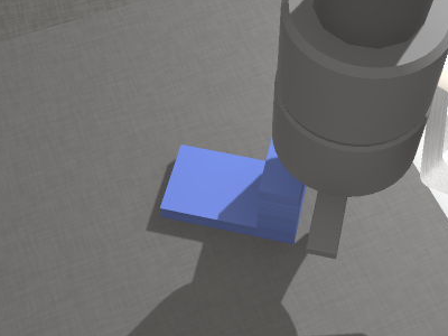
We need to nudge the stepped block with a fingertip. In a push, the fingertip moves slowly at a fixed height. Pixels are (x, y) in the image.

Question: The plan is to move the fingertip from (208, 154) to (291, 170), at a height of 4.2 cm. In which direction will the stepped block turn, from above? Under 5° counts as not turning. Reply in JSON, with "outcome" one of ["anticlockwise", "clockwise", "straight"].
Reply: {"outcome": "straight"}
